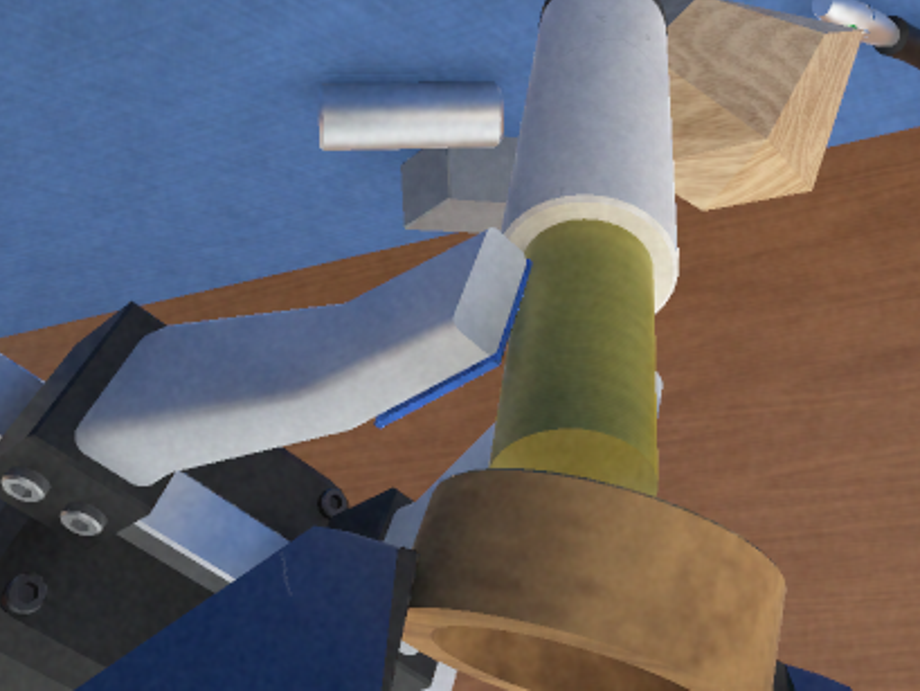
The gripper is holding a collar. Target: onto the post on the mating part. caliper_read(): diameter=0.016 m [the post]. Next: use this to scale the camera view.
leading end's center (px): x=605, y=545
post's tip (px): x=572, y=486
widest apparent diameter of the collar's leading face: 365 px
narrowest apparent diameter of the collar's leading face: 109 px
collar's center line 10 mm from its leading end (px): x=572, y=677
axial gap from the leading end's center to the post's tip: 10 mm
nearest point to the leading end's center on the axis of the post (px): x=565, y=587
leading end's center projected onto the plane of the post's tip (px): x=609, y=444

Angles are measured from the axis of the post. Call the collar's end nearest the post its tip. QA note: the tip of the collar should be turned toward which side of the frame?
Left

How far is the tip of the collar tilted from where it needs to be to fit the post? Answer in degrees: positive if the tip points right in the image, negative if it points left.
+12°

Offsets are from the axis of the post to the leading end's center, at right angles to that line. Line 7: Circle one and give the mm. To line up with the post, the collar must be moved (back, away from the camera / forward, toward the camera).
Back, away from the camera, 6 mm

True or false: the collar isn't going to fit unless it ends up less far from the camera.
False

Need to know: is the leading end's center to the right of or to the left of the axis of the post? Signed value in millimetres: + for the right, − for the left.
3

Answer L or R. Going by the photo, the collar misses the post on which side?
R

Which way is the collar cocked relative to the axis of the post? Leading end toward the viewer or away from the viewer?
toward

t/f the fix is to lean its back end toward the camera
true
